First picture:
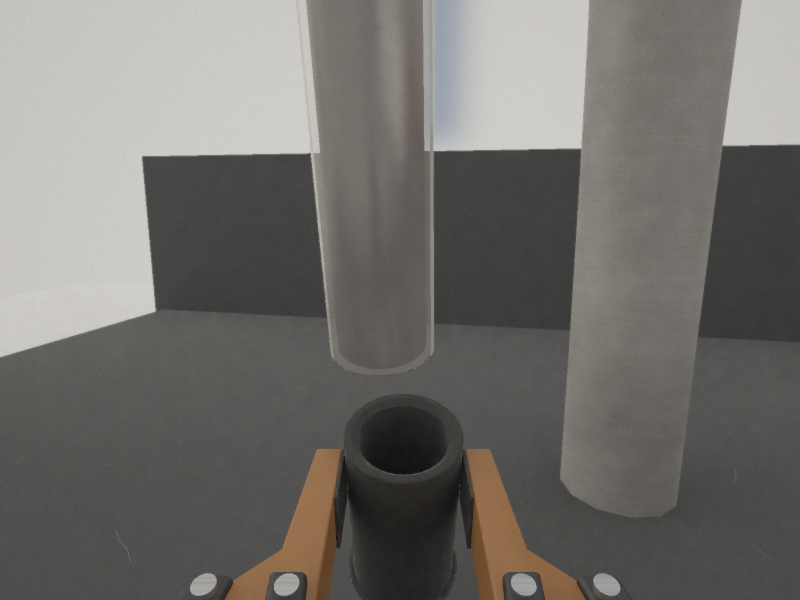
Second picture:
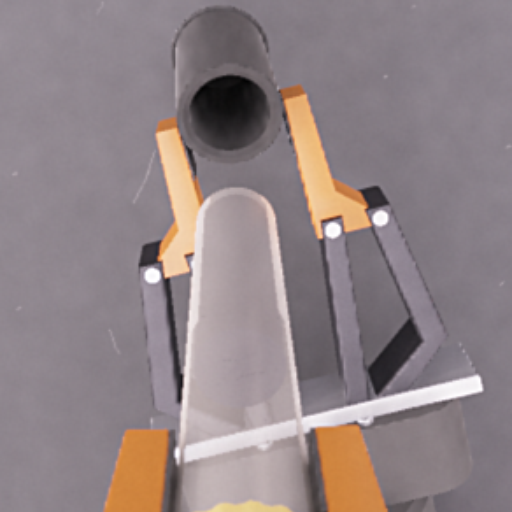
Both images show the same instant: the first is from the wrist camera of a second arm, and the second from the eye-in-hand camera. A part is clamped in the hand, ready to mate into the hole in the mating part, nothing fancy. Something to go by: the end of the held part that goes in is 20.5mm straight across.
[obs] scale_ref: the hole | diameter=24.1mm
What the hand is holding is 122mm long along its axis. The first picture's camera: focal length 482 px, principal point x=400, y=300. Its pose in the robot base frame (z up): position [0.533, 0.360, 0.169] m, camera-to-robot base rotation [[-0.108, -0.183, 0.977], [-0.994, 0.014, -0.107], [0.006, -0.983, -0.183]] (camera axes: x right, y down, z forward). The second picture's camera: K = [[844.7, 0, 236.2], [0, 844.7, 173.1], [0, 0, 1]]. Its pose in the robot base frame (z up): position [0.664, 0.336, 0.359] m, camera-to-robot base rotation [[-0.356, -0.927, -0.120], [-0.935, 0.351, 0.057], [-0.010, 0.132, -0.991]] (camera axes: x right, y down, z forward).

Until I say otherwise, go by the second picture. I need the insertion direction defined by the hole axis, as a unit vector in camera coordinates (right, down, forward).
[-0.07, -0.45, 0.89]
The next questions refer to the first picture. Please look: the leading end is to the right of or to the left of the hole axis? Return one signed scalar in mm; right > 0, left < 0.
-5
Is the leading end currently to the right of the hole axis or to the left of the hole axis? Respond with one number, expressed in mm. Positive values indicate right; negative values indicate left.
-5
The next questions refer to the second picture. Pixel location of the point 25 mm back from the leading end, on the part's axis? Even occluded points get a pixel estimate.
x=237, y=265
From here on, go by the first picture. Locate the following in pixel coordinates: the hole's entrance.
x=403, y=433
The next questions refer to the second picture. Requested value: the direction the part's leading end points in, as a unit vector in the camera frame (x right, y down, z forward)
[-0.01, -0.35, 0.94]
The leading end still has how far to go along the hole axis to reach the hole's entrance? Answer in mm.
37 mm
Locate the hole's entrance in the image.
x=230, y=115
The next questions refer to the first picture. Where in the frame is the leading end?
x=382, y=351
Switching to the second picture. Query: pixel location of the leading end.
x=236, y=222
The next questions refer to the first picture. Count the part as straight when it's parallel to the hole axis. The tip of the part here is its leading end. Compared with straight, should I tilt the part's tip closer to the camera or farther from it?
Farther from the camera.
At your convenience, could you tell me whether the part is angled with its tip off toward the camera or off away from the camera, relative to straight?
Toward
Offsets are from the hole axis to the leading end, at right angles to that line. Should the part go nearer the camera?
No
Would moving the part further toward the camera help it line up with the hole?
No
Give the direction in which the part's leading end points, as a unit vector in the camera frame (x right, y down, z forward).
[0.03, 0.92, 0.40]
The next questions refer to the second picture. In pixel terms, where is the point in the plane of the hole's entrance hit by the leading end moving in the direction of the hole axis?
x=227, y=161
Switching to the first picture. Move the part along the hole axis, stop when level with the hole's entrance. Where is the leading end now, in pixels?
x=385, y=476
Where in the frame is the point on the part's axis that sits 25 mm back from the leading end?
x=376, y=230
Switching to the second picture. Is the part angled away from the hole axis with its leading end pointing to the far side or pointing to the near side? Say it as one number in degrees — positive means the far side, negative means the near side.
6.3
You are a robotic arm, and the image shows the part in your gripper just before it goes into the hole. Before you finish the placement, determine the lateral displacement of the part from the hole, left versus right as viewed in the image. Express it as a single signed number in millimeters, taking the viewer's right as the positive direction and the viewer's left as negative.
-3 mm
